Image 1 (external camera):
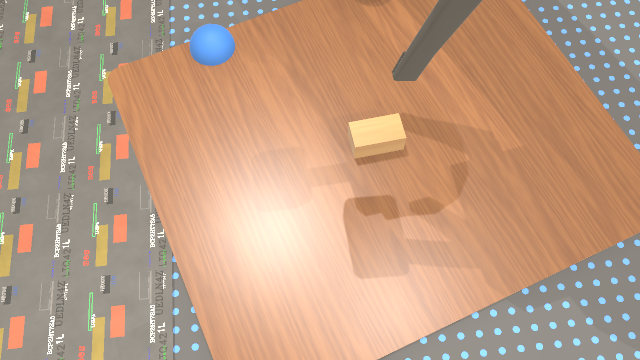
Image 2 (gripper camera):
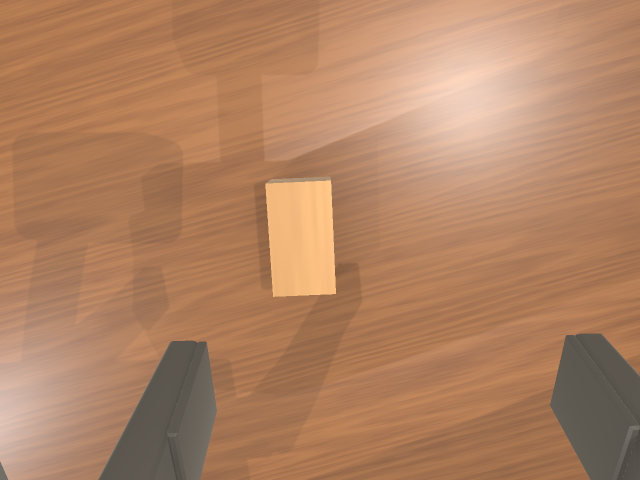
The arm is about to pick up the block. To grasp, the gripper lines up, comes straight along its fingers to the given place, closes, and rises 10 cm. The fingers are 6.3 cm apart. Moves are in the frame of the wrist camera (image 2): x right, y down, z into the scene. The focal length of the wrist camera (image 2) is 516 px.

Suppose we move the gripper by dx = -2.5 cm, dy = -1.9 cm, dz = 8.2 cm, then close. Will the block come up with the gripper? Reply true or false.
false

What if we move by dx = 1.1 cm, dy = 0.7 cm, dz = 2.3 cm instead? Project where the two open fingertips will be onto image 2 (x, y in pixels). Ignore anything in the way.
(283, 381) and (559, 376)

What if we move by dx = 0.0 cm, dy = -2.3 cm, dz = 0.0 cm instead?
(212, 251) and (556, 244)

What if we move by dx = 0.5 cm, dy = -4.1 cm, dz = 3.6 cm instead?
(263, 178) and (513, 173)

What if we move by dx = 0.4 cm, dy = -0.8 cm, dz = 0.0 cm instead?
(232, 332) and (577, 326)

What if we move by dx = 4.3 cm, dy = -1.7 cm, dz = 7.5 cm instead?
(392, 263) and (584, 259)

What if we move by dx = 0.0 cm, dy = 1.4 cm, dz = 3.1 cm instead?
(237, 399) and (495, 395)
